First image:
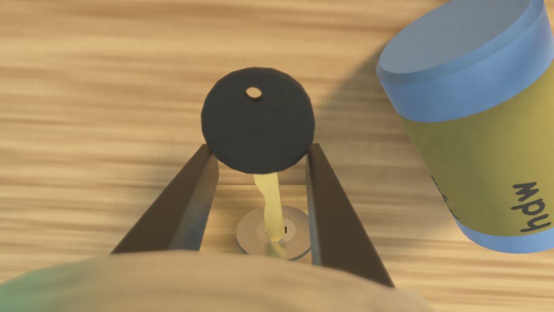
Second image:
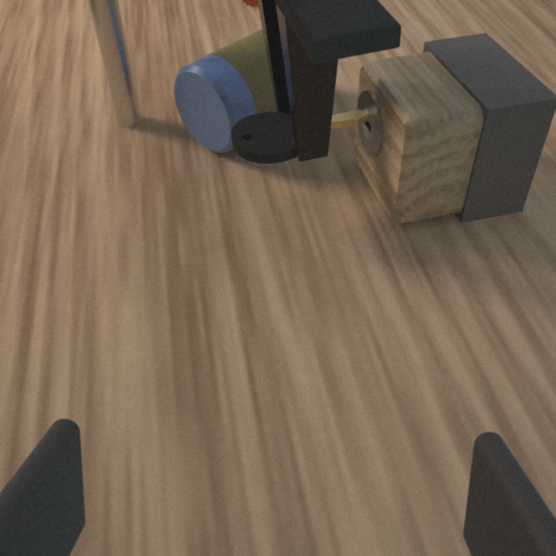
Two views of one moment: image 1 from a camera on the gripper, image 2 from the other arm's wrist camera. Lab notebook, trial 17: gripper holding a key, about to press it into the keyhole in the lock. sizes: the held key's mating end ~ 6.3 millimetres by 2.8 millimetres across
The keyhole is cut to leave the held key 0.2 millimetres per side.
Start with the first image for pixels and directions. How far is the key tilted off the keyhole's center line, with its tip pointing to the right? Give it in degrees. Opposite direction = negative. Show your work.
Tip at (275,238)
50 mm back along its center line: (252,81)
If it were straight, that would be at (270,80)
The difference has a component of 18.6 px to the left
At about 4.31 px/mm, that's 18.6 / 4.31 = 4.3 mm
Its rear end leans asin(4.3 / 50) = 5° that way, so its tip points to the right
So: 5

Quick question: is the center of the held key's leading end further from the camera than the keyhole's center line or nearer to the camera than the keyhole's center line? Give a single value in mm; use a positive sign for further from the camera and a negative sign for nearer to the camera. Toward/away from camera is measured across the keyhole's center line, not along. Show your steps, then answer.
The first image: tip at (275,238), keyhole at (276,230)
The second image: tip at (368,115), keyhole at (367,124)
Let g be the gap along the axis, d the offset away from the first image's camera, and s the offset to the right in the first image
s ≈ -0.3 mm
In the first image it looks -2.5 mm out along the axis: 0.73 g + 0.68 d = -2.5
In the second image it looks -3.2 mm across the axis (down is positive): 0.86 d - 0.52 s = -3.2
Solving: g = 0.2 mm, d = -3.9 mm
So: -3.9
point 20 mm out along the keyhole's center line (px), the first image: (274,177)
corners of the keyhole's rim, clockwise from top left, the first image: (265,226), (286,226), (286,233), (265,233)
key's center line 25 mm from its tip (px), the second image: (305,128)
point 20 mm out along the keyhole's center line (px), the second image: (317,132)
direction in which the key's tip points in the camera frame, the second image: [0.94, -0.25, 0.21]
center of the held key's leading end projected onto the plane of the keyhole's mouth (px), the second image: (368,115)
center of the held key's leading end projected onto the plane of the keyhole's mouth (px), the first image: (275,239)

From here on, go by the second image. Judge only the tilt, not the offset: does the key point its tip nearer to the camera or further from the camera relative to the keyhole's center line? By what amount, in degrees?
4° further
